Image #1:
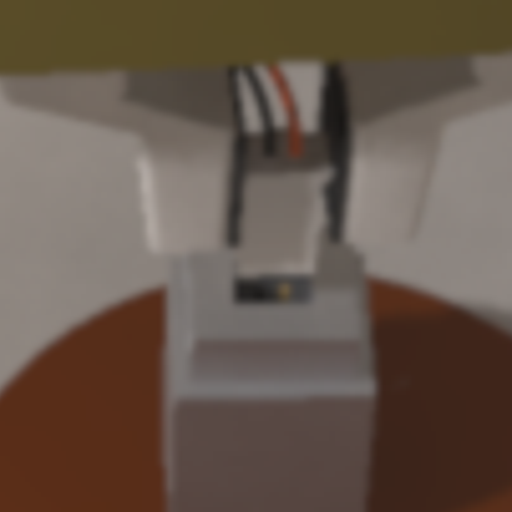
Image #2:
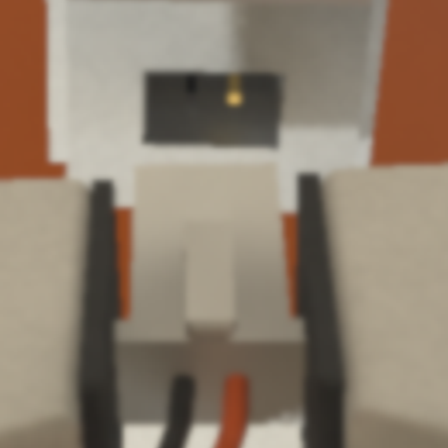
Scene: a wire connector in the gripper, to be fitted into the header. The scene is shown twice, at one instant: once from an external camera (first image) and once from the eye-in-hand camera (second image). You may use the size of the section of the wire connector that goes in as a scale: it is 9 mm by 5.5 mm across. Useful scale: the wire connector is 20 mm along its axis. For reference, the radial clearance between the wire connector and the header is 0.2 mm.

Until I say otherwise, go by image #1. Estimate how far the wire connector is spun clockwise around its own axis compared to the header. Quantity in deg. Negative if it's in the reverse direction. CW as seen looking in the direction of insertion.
-2

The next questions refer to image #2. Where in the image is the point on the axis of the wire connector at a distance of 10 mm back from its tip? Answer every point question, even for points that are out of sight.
(207, 285)

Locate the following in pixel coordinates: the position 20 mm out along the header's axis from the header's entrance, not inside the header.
(209, 284)

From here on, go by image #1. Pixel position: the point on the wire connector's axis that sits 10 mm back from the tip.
(277, 204)

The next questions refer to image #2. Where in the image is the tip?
(205, 197)

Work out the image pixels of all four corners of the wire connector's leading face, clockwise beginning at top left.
(135, 162), (276, 160), (274, 232), (136, 233)

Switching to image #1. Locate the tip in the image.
(273, 257)

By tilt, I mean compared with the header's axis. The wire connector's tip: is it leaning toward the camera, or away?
toward

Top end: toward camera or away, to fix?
toward

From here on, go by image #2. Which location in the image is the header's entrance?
(212, 110)

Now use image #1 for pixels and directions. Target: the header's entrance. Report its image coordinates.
(272, 282)

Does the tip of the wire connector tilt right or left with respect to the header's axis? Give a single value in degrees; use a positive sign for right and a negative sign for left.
-1

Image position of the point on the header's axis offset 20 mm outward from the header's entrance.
(278, 181)

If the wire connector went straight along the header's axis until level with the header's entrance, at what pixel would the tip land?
(270, 295)

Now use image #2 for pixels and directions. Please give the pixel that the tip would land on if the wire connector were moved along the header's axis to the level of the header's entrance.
(206, 133)

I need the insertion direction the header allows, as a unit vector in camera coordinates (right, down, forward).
[0.10, -0.61, 0.79]

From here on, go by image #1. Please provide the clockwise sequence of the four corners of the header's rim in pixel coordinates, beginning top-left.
(231, 262), (311, 261), (313, 302), (234, 303)

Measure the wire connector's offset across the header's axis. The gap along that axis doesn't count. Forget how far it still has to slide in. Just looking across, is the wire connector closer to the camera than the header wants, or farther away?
closer

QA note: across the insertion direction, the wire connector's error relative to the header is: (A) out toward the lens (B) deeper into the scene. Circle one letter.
A

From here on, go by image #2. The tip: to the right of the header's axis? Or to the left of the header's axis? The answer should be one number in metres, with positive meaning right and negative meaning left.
-0.0004

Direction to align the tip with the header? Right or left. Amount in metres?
0.0004 m right
